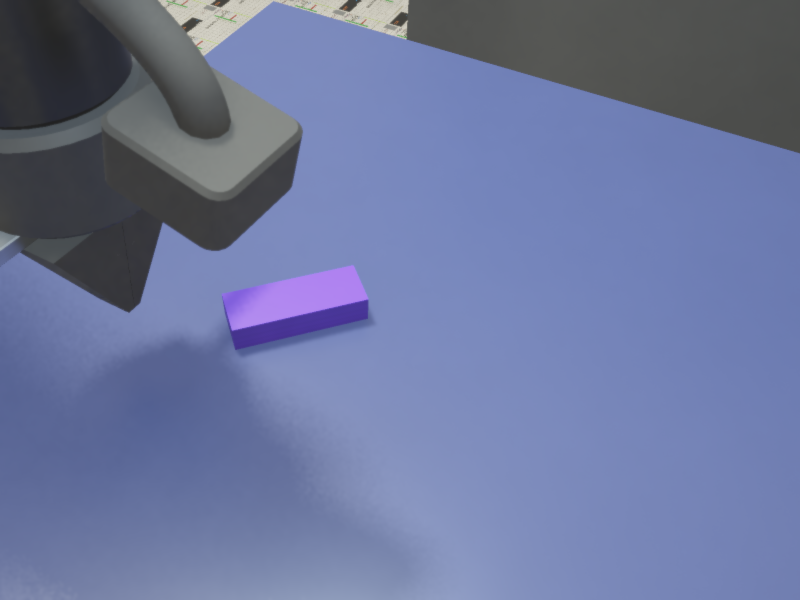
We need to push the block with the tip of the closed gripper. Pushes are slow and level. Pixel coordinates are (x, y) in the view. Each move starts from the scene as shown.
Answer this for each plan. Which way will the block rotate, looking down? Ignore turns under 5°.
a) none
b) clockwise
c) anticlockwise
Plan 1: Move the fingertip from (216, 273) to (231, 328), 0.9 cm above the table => c
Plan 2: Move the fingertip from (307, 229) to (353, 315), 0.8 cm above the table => b
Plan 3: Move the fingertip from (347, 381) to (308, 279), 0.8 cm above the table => c
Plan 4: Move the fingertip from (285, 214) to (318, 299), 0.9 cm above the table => b
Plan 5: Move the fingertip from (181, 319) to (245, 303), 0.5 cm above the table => b
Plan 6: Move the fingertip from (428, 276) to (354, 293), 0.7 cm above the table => a
